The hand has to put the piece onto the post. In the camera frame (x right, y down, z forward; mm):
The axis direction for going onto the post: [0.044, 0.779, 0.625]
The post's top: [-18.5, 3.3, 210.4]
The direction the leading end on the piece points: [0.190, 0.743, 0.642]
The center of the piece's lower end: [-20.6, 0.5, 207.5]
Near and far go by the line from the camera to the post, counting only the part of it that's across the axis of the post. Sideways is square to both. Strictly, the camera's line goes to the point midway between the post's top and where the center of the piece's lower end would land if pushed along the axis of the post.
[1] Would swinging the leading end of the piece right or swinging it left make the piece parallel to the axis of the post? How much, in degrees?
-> 9° left
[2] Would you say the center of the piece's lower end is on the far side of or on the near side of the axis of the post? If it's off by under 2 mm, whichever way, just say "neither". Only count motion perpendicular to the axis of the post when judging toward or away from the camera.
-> neither
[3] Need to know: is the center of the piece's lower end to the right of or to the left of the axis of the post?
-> Left
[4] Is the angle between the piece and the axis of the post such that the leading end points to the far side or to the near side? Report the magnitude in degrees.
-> 1° to the far side
